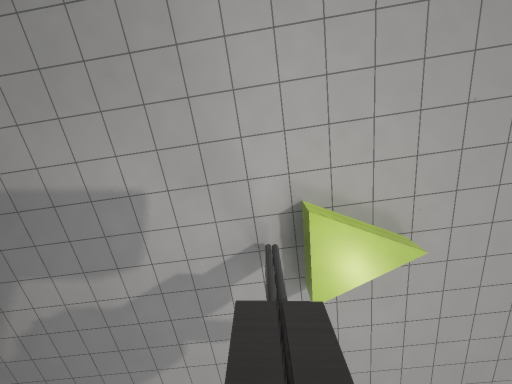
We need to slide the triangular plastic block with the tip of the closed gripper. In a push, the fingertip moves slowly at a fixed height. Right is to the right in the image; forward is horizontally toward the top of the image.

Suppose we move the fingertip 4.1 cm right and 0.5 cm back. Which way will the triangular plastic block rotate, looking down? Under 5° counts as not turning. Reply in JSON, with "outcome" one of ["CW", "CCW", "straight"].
{"outcome": "CCW"}

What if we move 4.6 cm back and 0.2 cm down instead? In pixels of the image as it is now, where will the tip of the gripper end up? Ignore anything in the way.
(269, 320)
